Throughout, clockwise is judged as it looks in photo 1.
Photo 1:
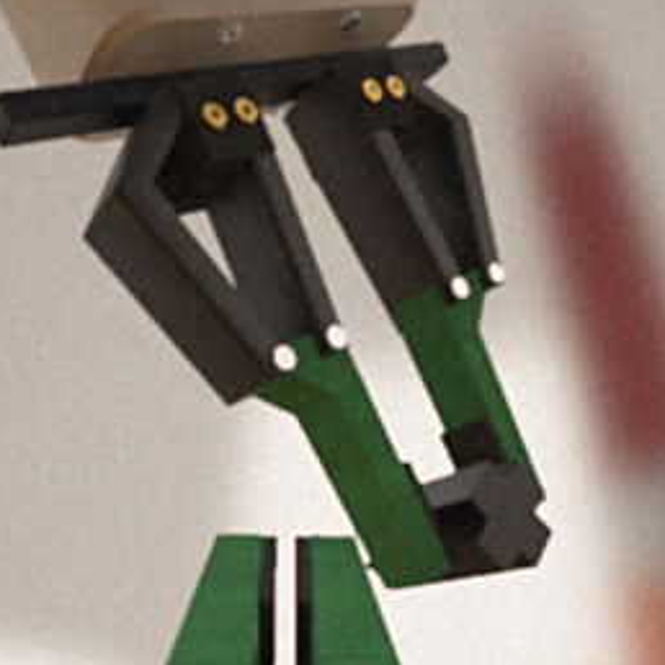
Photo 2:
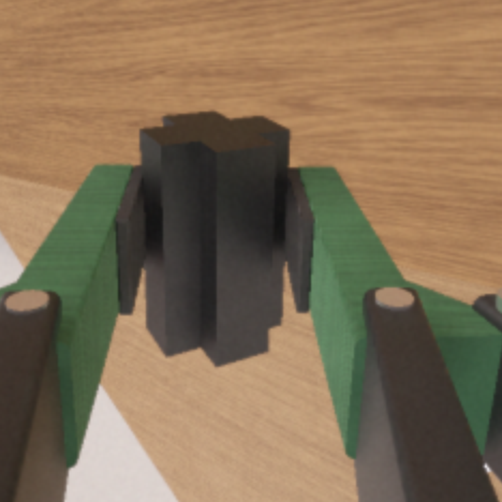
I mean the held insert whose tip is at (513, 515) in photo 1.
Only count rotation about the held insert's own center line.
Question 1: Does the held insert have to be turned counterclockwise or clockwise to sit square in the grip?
clockwise
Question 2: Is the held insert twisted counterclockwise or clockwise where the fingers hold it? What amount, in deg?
counterclockwise, 25 deg
